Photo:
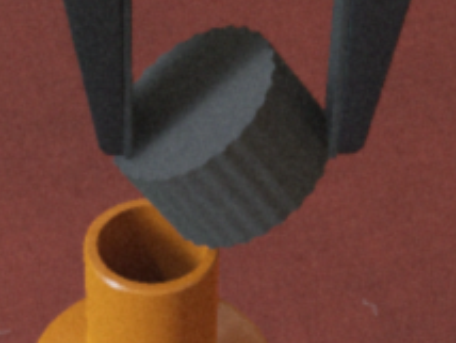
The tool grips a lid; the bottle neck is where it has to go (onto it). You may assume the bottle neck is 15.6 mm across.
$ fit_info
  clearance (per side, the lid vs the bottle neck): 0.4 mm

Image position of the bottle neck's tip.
[151, 243]
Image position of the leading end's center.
[250, 171]
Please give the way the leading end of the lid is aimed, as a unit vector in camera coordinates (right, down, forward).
[0.57, 0.53, 0.63]
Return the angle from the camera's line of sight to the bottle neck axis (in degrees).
44.9
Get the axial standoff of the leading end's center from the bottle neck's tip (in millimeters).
10.8
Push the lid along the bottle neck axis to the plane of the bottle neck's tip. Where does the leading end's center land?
[247, 241]
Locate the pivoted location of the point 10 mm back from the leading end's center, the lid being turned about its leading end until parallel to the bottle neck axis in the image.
[254, 102]
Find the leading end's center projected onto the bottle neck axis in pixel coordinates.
[151, 174]
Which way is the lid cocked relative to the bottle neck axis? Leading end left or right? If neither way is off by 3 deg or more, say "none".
right
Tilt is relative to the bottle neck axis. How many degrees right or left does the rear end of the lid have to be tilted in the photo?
33.2° right.
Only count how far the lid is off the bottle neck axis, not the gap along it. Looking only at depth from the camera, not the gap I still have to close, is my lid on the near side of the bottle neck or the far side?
It's on the far side.
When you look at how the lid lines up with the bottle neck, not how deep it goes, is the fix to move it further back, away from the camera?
No
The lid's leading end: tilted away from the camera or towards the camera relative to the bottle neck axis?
away
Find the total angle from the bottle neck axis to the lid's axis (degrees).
33.3
